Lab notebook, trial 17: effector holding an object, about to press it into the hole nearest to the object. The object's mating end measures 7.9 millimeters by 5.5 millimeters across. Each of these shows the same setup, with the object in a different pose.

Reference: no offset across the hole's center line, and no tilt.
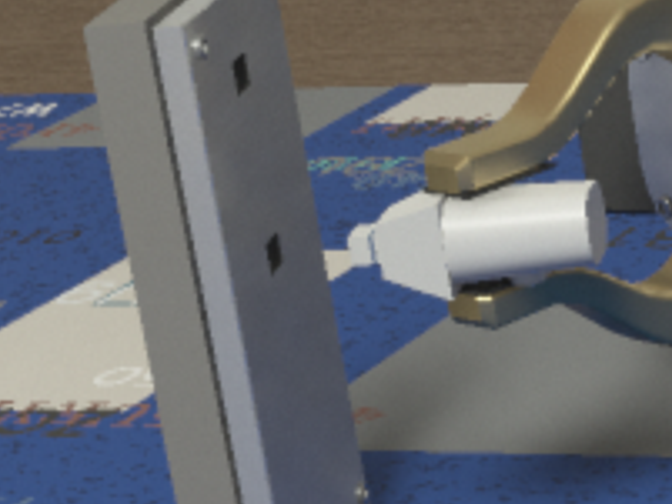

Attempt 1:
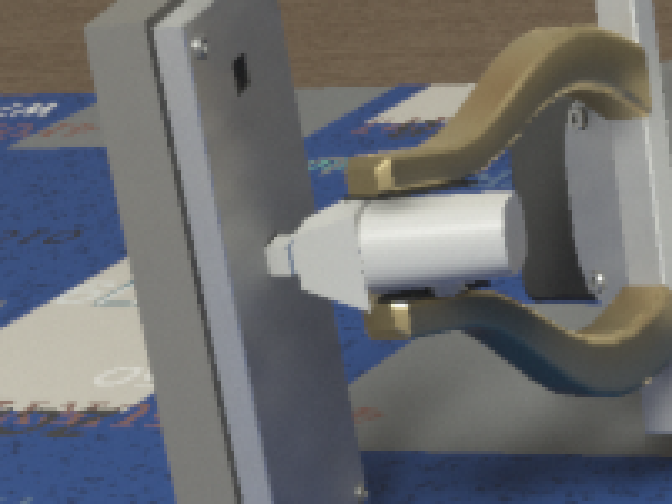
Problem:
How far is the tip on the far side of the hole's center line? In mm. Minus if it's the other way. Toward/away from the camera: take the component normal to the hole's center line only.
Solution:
-1.6
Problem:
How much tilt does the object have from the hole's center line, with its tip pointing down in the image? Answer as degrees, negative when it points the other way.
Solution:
0
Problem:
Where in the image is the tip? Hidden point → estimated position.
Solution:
[272, 256]
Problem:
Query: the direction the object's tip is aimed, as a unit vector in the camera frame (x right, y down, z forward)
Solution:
[-0.99, 0.09, 0.10]
